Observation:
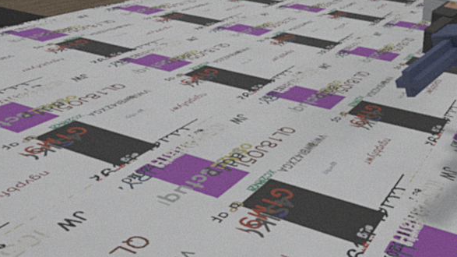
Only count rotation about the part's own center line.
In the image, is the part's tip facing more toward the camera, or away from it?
toward
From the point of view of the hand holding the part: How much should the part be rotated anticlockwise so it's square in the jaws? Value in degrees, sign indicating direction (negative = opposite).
+17
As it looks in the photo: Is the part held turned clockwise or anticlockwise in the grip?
anticlockwise
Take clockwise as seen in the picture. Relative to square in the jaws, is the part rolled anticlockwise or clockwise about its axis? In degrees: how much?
17 degrees anticlockwise
